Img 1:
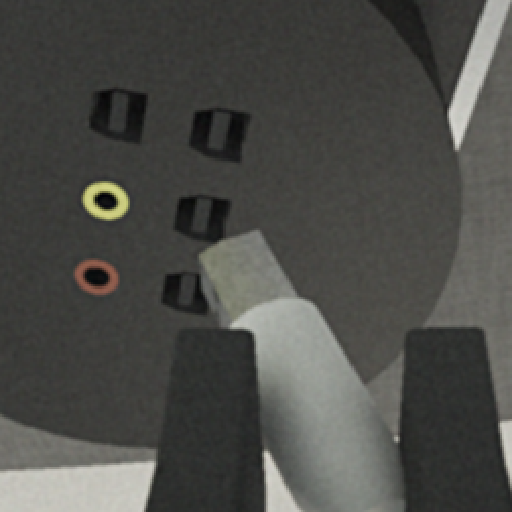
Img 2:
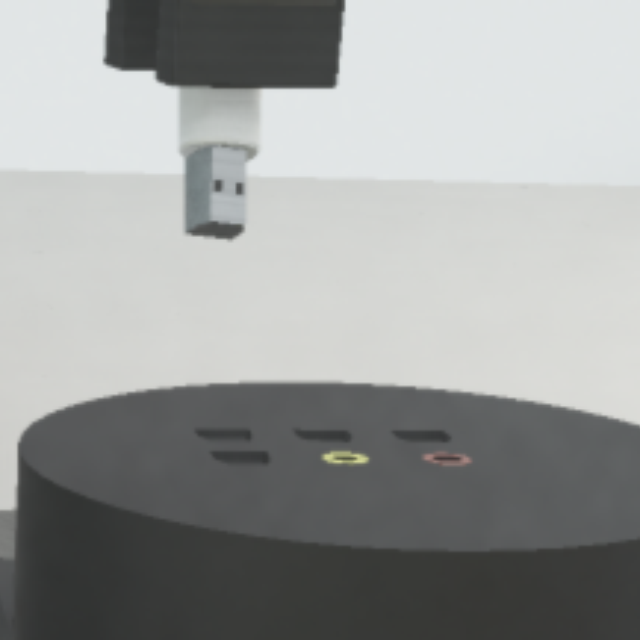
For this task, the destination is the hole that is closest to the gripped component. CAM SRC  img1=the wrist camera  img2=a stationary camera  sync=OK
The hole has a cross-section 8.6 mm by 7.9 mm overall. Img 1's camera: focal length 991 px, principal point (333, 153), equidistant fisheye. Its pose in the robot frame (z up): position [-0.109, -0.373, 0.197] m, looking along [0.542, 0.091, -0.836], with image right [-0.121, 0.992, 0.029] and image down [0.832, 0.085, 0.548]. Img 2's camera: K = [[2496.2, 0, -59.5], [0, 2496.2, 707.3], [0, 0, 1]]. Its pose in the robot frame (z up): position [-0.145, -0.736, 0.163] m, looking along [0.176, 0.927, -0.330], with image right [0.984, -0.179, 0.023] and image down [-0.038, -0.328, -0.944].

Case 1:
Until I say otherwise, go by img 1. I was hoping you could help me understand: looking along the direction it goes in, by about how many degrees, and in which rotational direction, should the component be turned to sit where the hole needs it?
13.8° clockwise

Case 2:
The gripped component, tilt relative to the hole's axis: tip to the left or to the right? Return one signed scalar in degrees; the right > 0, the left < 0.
-24.6

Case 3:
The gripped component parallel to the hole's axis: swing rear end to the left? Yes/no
Yes

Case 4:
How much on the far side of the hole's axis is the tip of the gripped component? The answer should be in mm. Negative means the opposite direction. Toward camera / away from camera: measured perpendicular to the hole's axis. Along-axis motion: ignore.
-2

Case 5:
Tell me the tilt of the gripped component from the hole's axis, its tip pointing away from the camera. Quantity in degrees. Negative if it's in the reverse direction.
-4.4

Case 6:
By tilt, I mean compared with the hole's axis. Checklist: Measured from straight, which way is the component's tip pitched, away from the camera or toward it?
The tip is pitched 4.4° toward the camera.

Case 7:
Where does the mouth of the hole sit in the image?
(218, 134)

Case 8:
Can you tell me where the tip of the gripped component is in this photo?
(229, 261)

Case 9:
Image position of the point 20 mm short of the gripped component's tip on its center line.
(299, 390)

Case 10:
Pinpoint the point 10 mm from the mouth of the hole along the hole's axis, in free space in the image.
(213, 173)

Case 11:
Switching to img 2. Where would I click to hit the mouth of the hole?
(225, 435)

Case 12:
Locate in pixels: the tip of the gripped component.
(218, 231)

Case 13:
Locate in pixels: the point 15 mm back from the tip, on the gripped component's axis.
(219, 134)

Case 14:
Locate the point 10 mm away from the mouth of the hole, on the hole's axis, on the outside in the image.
(229, 370)

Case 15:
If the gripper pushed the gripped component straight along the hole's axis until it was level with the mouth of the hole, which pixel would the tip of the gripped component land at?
(206, 430)

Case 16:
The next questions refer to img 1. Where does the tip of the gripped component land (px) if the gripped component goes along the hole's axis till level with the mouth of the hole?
(241, 123)
